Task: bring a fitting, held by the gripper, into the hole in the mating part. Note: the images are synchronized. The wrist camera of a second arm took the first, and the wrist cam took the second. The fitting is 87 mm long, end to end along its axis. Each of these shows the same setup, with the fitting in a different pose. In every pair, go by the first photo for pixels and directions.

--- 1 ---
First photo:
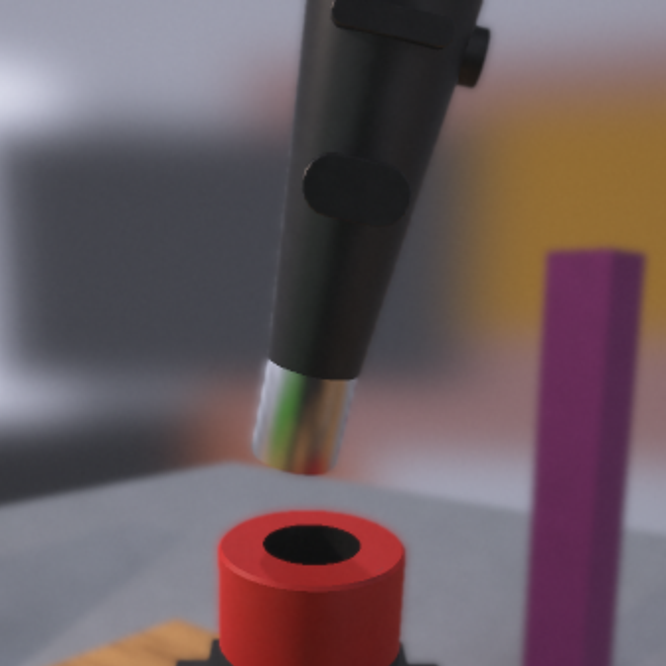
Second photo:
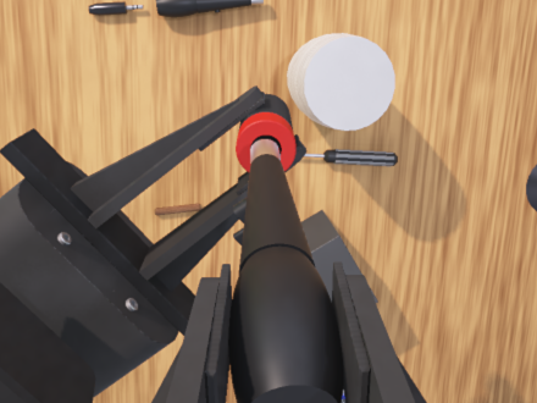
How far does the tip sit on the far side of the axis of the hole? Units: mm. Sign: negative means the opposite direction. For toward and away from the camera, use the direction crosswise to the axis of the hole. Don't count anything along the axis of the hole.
1.1
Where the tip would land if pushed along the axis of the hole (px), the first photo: [292, 539]
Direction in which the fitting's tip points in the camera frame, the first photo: [-0.20, 0.90, 0.40]

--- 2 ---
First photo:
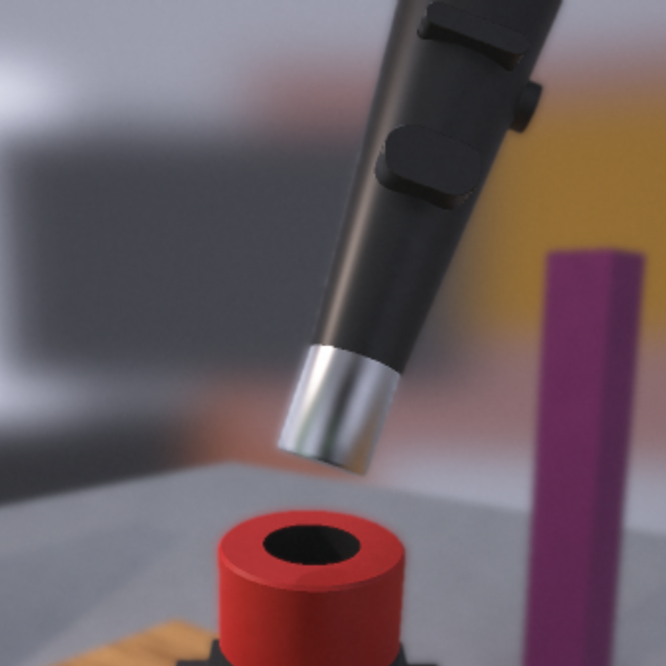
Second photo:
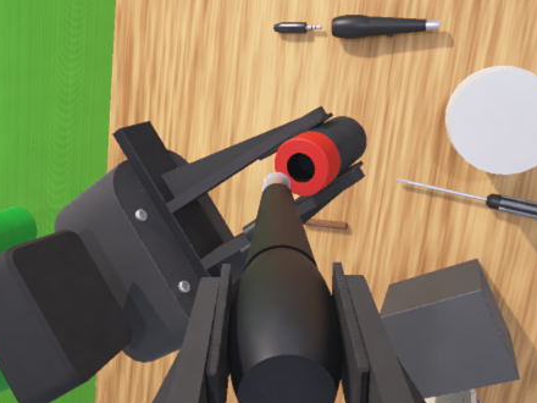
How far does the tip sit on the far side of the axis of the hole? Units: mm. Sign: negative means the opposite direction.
-4.9
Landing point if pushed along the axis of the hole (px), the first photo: [317, 564]
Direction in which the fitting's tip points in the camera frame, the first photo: [-0.32, 0.95, -0.02]

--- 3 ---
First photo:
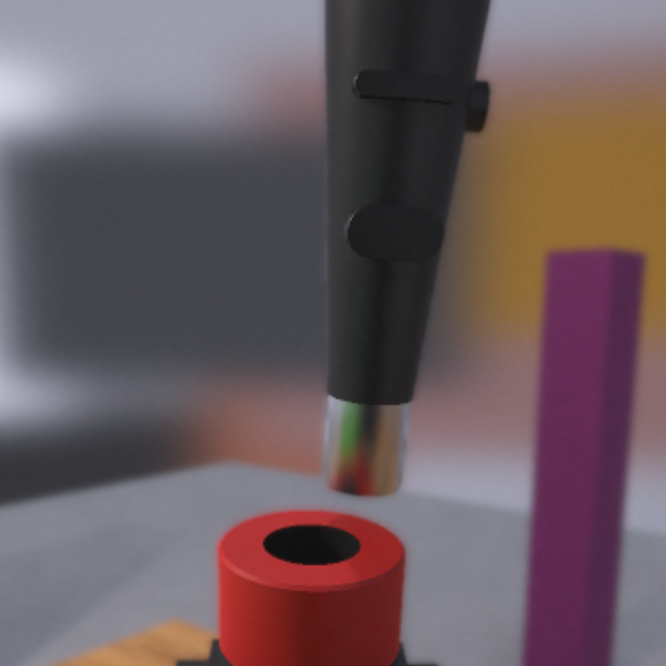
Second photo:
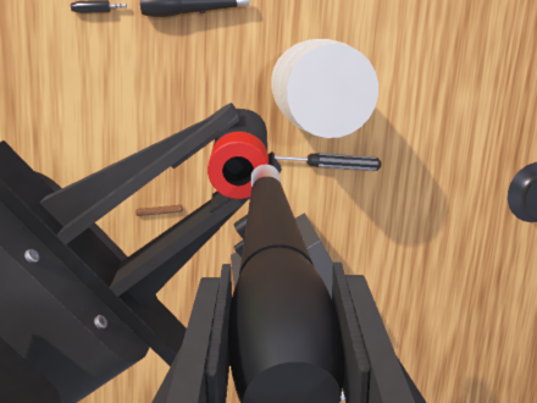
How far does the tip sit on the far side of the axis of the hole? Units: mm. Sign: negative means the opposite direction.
7.0
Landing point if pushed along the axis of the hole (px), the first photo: [359, 519]
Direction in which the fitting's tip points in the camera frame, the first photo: [-0.06, 0.94, 0.32]
